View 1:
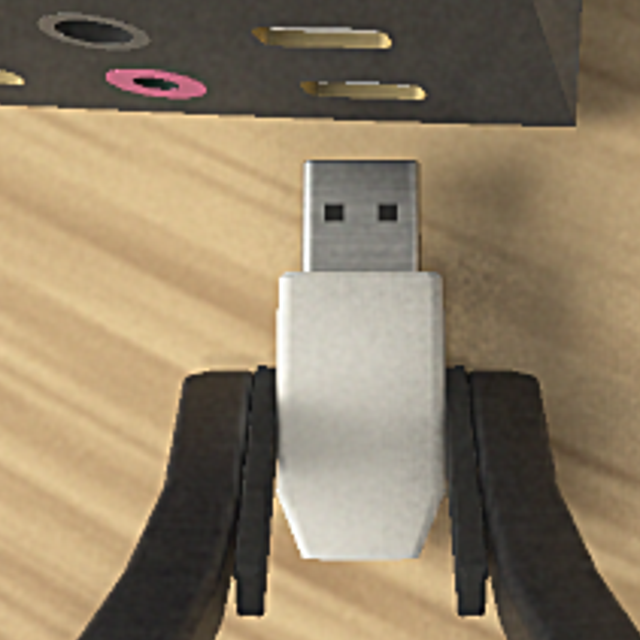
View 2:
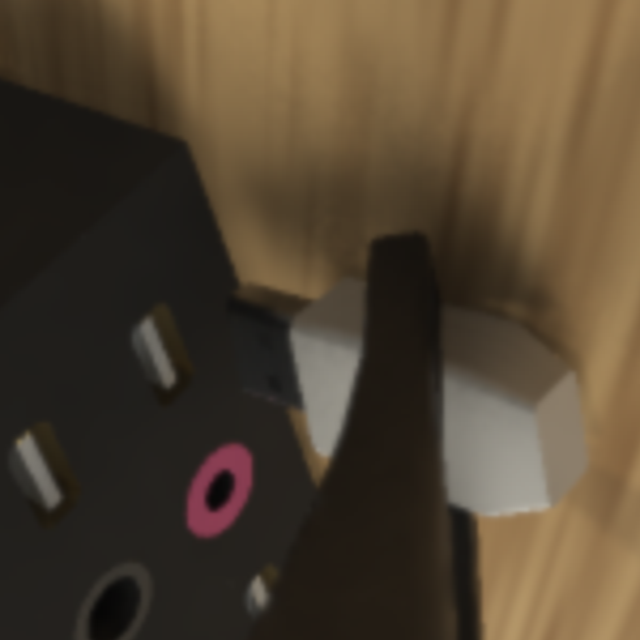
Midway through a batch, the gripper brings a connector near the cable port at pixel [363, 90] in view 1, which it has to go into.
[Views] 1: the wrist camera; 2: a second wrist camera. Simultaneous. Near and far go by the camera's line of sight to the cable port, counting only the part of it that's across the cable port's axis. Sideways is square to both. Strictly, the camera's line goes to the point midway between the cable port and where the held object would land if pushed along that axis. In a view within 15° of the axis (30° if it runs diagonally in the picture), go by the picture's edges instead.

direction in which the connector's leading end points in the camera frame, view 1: [0.00, -0.94, 0.34]
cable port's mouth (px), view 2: [163, 355]
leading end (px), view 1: [360, 164]
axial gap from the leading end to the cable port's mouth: 5.4 mm
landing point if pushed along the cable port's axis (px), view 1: [366, 108]
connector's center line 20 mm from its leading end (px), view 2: [406, 387]
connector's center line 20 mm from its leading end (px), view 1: [360, 376]
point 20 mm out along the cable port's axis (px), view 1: [342, 308]
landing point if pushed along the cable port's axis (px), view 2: [209, 319]
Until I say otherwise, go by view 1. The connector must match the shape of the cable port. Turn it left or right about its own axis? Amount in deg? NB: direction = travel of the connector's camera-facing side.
13 degrees left
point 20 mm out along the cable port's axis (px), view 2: [317, 427]
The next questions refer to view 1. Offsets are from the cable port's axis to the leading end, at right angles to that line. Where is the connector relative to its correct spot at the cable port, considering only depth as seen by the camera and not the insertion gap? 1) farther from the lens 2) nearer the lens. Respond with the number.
1
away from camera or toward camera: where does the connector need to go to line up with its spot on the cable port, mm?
toward camera, 6.4 mm
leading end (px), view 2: [248, 336]
